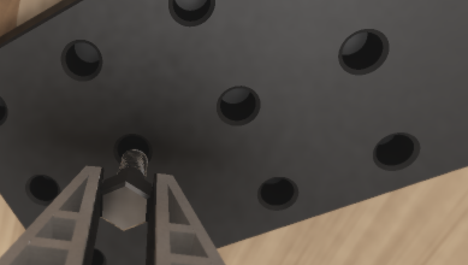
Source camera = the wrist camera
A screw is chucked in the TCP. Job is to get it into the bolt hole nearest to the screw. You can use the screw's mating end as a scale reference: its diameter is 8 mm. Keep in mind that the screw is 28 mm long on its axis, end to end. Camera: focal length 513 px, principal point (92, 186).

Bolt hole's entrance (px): (132, 151)
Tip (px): (134, 160)
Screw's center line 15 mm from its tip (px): (129, 184)
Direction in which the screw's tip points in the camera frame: [0.17, -0.47, 0.87]
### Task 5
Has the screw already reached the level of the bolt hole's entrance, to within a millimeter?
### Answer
No
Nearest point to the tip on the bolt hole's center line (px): (131, 156)
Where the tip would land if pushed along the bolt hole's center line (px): (135, 156)
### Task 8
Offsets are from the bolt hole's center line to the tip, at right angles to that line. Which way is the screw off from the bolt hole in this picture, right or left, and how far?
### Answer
Right, 1.1 mm
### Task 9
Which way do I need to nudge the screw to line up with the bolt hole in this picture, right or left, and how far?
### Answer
Left, 1.1 mm
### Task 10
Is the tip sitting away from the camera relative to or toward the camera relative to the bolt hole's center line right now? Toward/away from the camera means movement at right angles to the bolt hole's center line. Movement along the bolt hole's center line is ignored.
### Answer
Away
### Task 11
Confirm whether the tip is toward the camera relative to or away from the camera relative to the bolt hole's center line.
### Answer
Away
